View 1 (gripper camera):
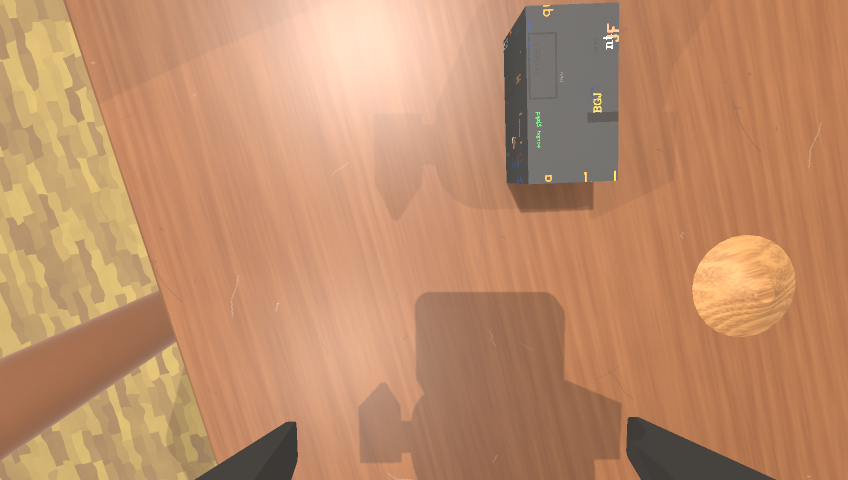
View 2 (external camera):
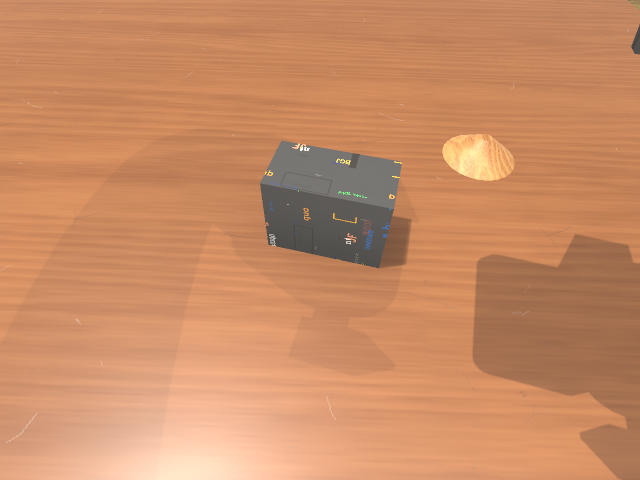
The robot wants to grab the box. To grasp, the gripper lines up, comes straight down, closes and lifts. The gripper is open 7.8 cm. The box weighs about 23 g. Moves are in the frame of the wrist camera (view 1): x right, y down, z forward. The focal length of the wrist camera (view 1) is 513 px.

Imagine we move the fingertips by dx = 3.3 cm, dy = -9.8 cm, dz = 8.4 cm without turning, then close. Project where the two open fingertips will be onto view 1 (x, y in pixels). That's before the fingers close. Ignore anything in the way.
(430, 113) and (625, 111)

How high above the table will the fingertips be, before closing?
2.4 cm

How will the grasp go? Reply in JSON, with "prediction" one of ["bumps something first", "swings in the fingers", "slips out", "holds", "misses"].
{"prediction": "holds"}

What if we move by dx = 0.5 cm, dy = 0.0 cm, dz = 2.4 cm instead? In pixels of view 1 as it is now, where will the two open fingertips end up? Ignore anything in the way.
(335, 406) and (610, 403)

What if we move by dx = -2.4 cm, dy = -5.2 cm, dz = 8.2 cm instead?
(288, 227) and (484, 225)

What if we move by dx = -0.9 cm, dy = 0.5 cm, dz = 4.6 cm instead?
(305, 398) and (543, 395)

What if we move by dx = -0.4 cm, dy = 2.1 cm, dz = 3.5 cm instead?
(312, 464) and (567, 460)
